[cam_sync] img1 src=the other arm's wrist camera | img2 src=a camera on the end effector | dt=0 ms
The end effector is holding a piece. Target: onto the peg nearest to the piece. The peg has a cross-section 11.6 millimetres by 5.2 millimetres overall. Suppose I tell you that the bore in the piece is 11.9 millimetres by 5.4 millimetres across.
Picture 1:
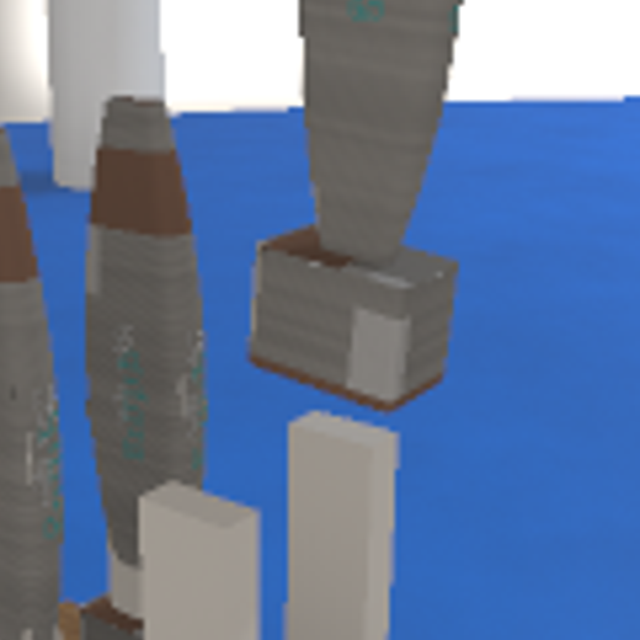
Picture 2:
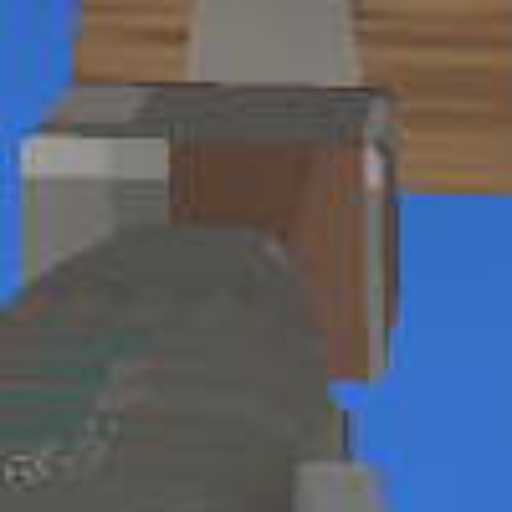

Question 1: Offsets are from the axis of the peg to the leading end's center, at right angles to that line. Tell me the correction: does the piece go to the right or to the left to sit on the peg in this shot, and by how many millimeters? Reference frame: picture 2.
To the right, 2.4 millimeters
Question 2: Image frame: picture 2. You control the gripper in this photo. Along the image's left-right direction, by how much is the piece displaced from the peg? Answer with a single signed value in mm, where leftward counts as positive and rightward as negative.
+2.4 mm
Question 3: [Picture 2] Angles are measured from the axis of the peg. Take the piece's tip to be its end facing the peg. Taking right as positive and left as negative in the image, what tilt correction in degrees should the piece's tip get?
-5.8°
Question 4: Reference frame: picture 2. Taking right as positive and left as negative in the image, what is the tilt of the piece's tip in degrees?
5.8°
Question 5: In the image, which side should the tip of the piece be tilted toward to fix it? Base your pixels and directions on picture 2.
Left
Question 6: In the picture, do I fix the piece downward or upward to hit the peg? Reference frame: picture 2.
Fix it downward in the picture.
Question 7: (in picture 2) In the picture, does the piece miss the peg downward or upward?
It misses upward in the picture.
